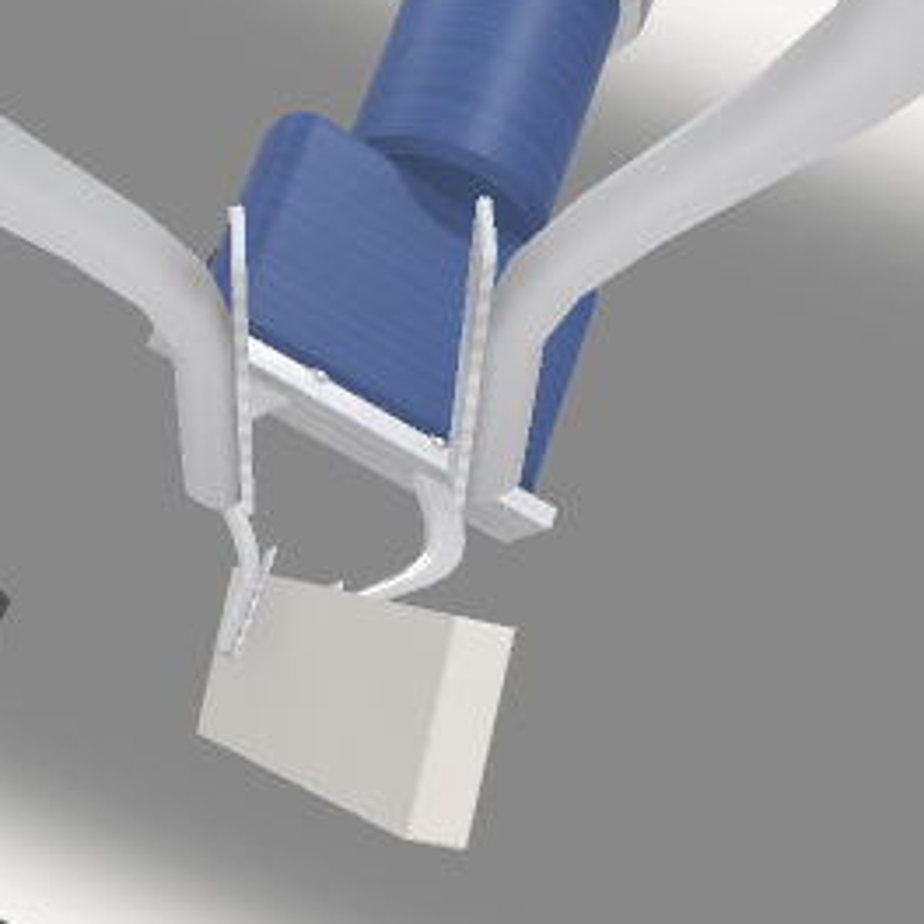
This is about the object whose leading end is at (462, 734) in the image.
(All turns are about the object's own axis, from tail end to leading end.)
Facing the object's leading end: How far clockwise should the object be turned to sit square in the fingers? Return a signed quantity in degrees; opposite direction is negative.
+14.2
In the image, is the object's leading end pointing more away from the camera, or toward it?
toward
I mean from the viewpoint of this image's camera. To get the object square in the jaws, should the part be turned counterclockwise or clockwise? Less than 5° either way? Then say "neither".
clockwise
